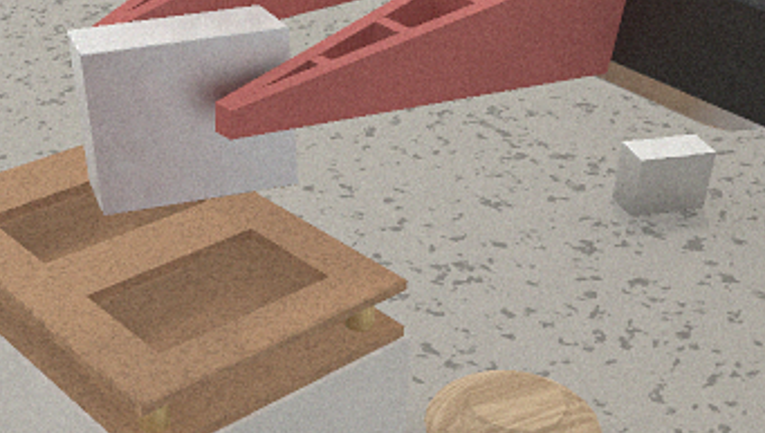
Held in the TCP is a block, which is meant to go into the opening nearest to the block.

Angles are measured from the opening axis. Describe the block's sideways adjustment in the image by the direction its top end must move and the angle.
Right, 3°

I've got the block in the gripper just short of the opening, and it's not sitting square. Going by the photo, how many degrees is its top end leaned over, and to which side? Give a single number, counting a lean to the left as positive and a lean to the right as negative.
3°

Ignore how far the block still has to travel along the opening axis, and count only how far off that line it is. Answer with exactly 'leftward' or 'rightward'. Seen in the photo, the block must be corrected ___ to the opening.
rightward

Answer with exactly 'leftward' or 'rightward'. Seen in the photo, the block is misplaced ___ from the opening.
leftward

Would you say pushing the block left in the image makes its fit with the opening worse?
Yes

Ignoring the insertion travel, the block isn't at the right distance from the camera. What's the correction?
Move it farther from the camera.

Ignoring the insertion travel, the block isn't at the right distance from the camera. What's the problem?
It's too close to the camera.

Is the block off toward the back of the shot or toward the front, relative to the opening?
Toward the front

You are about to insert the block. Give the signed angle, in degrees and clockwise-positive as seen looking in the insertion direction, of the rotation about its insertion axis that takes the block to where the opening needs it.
-24°

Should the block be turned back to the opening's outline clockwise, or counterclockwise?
counterclockwise

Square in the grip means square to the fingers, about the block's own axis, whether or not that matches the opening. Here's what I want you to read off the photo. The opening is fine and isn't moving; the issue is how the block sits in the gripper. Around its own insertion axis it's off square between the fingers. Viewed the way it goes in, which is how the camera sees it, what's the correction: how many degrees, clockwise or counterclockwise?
29 degrees counterclockwise

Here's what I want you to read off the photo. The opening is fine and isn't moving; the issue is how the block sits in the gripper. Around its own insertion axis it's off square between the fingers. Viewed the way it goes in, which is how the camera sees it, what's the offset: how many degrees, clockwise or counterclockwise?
29 degrees clockwise

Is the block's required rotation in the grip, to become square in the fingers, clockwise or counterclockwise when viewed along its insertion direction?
Counterclockwise

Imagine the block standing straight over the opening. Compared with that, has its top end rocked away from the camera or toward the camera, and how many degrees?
Away from the camera, 8 degrees.

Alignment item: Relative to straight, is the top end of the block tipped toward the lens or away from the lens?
The top end is tipped 8° away from the lens.

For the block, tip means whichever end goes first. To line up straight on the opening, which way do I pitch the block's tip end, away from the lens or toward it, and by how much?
Away from the lens, 8°
